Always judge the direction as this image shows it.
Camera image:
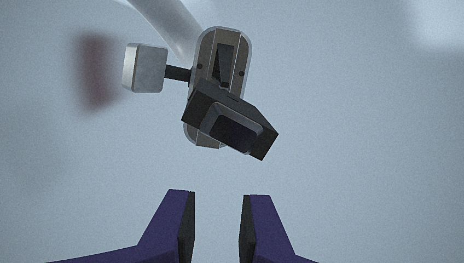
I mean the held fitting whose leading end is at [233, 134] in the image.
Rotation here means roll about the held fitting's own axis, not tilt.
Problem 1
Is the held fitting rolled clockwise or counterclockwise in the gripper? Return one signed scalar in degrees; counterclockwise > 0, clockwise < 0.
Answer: -19
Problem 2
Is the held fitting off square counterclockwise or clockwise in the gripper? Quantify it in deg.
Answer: clockwise, 19°
